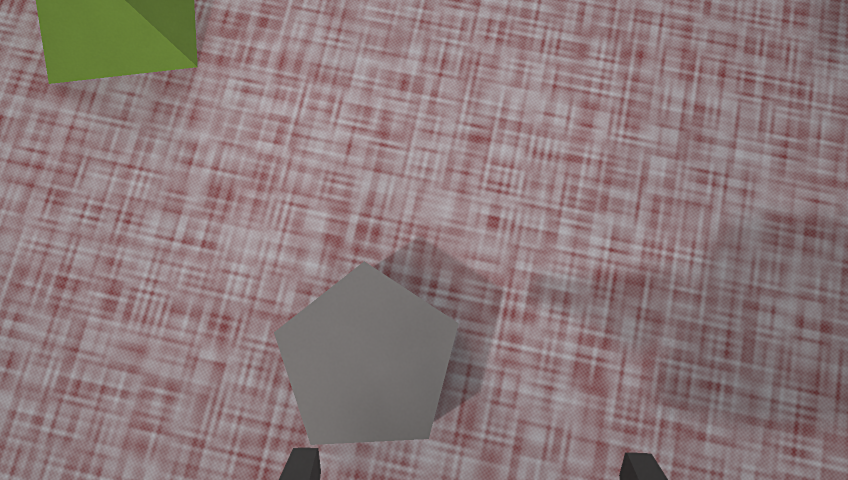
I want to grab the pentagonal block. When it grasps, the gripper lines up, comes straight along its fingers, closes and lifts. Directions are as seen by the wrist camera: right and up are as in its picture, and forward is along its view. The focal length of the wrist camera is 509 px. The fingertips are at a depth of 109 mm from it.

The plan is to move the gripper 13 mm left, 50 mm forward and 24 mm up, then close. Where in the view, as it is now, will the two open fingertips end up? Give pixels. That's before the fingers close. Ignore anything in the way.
[309, 314] and [517, 317]

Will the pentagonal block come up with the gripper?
No.

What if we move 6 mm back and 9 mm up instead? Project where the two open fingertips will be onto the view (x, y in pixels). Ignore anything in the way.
[313, 426] and [633, 431]
